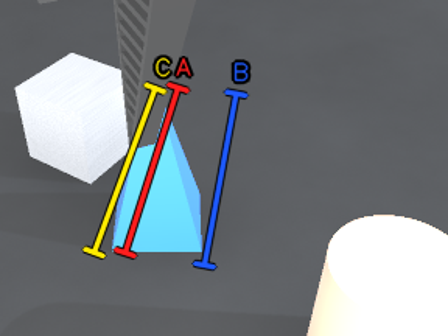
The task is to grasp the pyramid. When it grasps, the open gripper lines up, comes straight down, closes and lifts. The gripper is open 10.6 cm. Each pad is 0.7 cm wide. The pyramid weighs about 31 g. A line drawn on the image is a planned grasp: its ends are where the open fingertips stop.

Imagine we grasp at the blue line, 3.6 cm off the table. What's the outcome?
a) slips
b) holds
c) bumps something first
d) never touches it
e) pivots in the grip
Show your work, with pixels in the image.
Open fingertips: (204, 265) and (236, 93)
Way in: clear.
Between the pads: nothing. They close 1.3 cm to the side of it.
Answer: d
